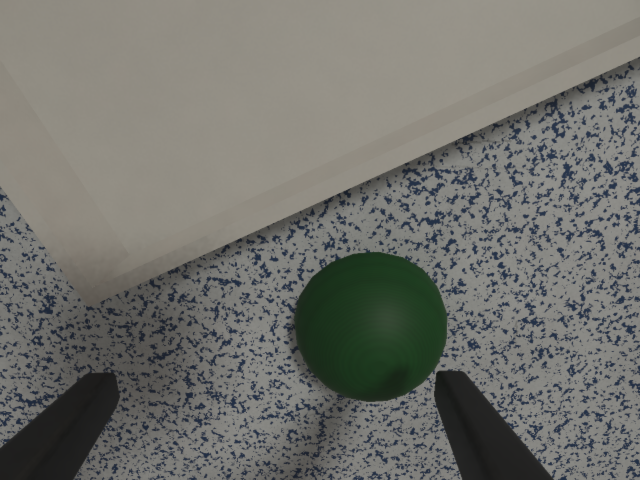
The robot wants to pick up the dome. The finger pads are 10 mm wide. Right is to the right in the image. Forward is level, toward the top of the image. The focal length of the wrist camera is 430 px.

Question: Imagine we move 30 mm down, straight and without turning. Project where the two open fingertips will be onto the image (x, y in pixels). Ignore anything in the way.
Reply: (162, 319) and (408, 318)

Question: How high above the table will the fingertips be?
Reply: 9 mm

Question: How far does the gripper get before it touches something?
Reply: About 19 mm

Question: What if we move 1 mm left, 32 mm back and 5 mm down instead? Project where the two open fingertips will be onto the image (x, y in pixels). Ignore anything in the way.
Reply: (142, 472) and (416, 470)

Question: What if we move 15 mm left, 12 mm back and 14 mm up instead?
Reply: (29, 477) and (377, 475)

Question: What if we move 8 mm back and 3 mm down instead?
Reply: (128, 406) and (429, 404)

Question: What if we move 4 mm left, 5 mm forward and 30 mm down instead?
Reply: (145, 304) and (396, 302)

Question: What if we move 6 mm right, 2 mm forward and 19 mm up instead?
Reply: (103, 444) and (491, 442)

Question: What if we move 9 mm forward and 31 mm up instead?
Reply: (20, 466) and (491, 463)

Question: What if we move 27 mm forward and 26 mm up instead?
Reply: (13, 350) and (495, 348)

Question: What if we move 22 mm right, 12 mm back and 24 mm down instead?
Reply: (235, 367) and (485, 366)
